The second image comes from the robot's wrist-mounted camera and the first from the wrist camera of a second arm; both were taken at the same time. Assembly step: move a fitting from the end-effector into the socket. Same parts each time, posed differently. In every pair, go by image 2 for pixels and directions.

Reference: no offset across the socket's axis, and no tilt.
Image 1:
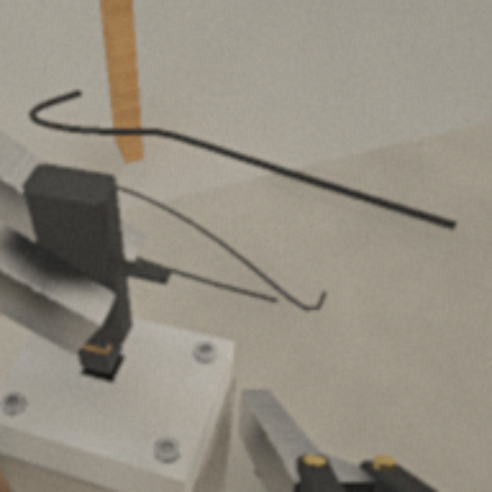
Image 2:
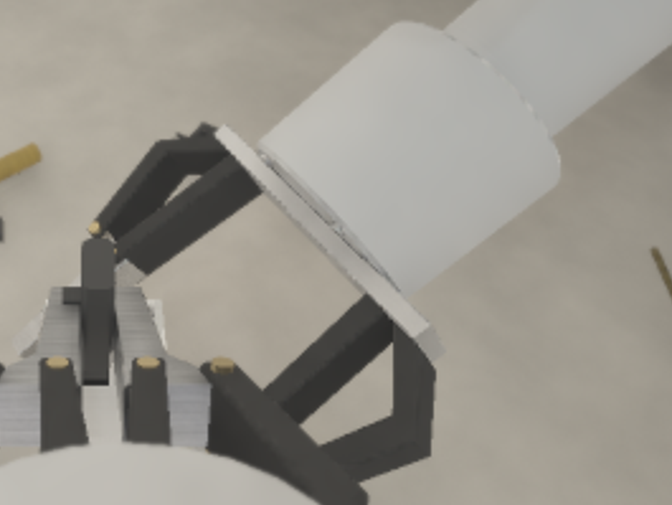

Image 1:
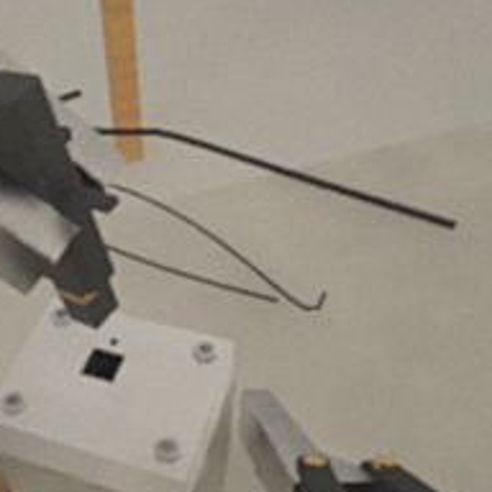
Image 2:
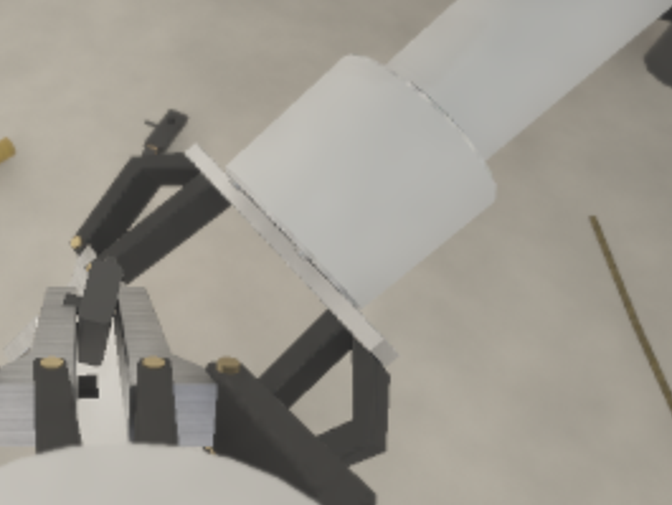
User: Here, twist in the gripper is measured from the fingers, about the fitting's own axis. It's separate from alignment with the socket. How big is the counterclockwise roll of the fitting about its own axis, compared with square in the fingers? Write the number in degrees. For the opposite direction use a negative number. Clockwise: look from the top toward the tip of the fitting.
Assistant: -14

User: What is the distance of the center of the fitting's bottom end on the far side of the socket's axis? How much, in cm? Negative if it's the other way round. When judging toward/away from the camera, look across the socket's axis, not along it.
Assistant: 0.19

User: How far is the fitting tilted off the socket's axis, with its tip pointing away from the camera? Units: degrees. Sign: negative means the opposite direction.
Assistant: 12

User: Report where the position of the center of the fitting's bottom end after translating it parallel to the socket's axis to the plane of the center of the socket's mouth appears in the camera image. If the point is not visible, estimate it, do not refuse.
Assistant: (90, 381)
